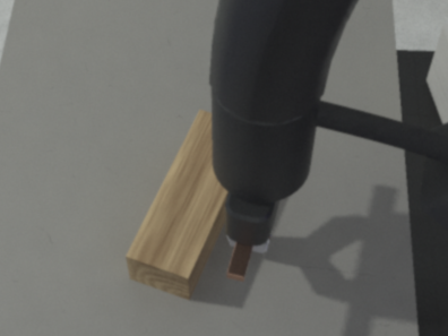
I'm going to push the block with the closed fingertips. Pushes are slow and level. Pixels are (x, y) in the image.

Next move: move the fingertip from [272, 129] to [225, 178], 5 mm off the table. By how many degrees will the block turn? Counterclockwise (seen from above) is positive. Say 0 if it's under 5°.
0
